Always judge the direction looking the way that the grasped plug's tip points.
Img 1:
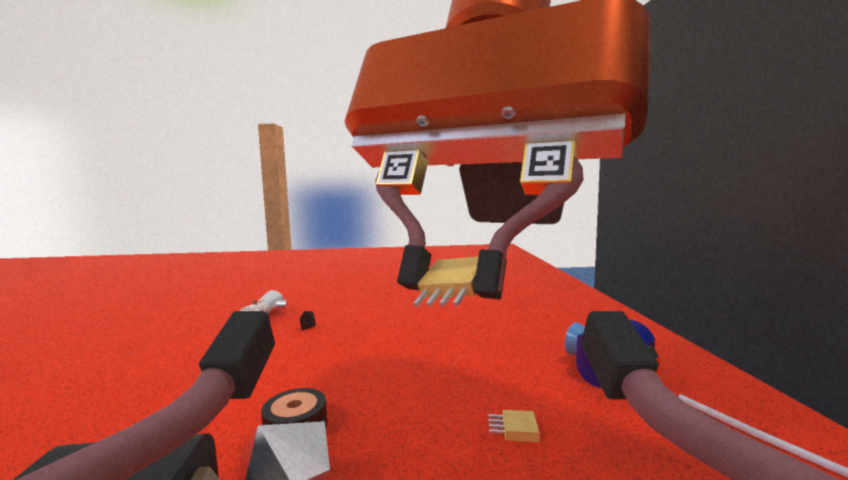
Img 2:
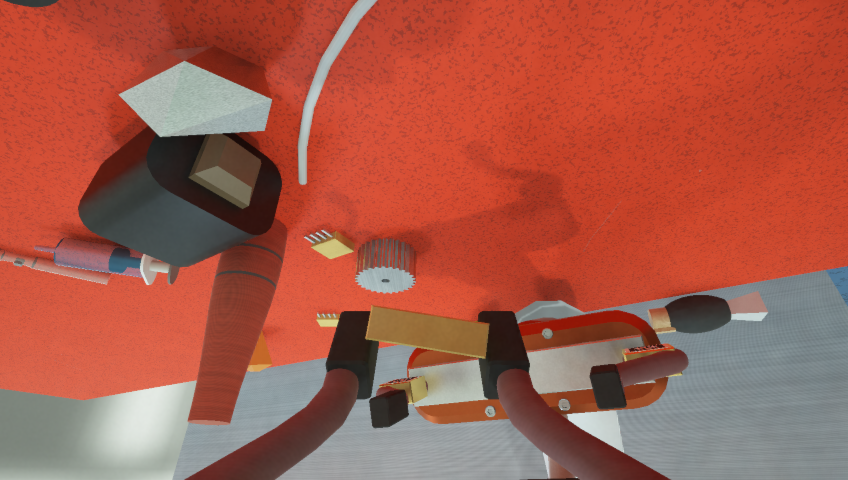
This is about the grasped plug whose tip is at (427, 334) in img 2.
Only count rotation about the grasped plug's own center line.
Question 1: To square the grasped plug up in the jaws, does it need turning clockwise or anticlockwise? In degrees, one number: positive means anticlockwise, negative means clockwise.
9
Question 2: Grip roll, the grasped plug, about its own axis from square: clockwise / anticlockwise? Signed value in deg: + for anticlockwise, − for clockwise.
-9
